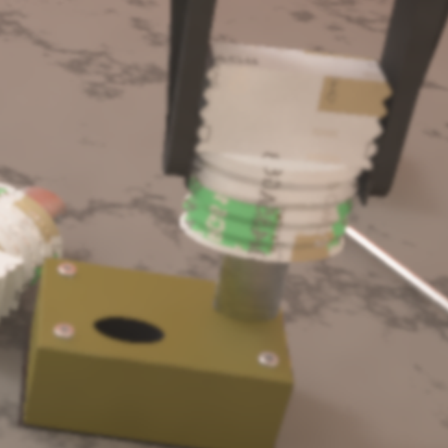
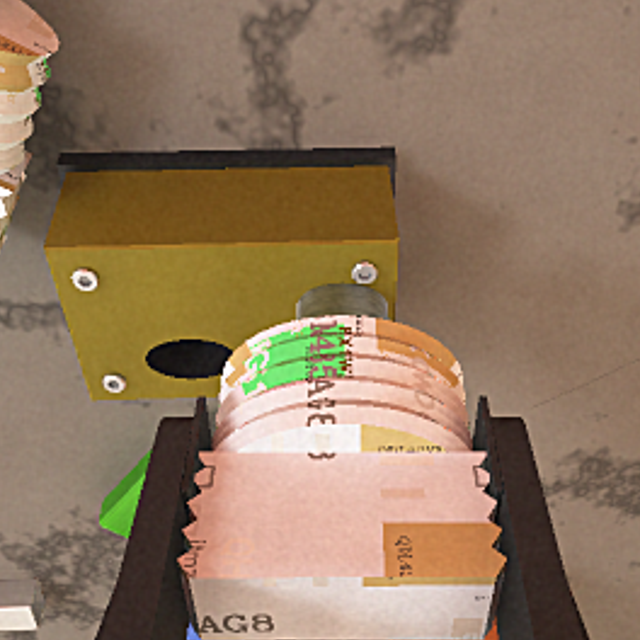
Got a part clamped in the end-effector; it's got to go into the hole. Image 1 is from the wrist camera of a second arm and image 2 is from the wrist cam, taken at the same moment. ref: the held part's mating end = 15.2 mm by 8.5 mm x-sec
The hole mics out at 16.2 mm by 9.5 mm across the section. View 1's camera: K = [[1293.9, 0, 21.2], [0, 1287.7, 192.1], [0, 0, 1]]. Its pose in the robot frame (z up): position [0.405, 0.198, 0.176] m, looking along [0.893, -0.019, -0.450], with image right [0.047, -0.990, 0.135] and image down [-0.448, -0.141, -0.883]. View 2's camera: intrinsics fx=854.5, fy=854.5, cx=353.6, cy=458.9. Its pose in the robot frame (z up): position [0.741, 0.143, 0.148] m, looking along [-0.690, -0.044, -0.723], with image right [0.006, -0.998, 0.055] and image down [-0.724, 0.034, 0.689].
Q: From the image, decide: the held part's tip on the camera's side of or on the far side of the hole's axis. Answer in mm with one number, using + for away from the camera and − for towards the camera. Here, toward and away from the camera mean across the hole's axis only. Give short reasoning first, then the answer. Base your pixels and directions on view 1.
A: View 1: tip at (245, 311), hole at (128, 330)
View 2: tip at (342, 303), hole at (191, 359)
Let g be the gap along the axis, d the offset away from view 1's camera, and s the offset to the right in view 1
s ≈ 24.1 mm
In view 1 it looks 10.2 mm out along the axis: 0.8 g + 0.61 d - 0.03 s = 10.2
In view 2 it looks -12.5 mm out along the axis: 0.68 g - 0.73 d - 0.01 s = -12.5
Solving: g = 0.5 mm, d = 17.3 mm
Final answer: 17.3
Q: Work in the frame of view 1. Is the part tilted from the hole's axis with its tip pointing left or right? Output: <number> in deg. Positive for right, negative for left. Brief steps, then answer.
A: Tip at (245, 311)
50 mm back along its center line: (285, 114)
If it were straight, that would be at (298, 123)
The difference has a component of 14.1 px left
At about 4.85 px/mm, that's 14.1 / 4.85 = 2.9 mm
Its rear end leans asin(2.9 / 50) = 3° that way, so its tip points right
Final answer: 3
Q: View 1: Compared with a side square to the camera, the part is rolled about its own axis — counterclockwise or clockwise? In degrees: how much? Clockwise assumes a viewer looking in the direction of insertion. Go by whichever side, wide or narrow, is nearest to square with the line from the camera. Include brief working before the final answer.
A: Across its tip, its midline runs from (214, 308) to (276, 314)
Square to the camera, that would run from (214, 304) to (276, 318)
So it's rolled about 12° counterclockwise
Final answer: counterclockwise, 12°
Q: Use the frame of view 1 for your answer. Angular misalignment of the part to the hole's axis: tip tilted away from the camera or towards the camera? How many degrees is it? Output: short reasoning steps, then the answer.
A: Tip at (245, 311)
50 mm back along its center line: (285, 114)
If it were straight, that would be at (298, 123)
The difference has a component of 6.5 px away from the camera
At about 2.14 px/mm, that's 6.5 / 2.14 = 3.0 mm
Its rear end leans asin(3.0 / 50) = 3° that way, so its tip points towards the camera
Final answer: towards, 3°
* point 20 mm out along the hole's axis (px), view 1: (145, 257)
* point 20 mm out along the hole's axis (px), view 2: (182, 442)
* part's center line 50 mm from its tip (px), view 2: (342, 530)
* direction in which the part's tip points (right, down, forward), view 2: [-0.01, -0.71, 0.71]
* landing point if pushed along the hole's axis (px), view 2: (342, 301)
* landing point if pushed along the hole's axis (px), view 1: (244, 313)
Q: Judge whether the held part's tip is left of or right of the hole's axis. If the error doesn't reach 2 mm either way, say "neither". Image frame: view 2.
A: right
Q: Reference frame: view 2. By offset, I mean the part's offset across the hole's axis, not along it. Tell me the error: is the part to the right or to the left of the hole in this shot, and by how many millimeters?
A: To the right, 25.9 millimeters
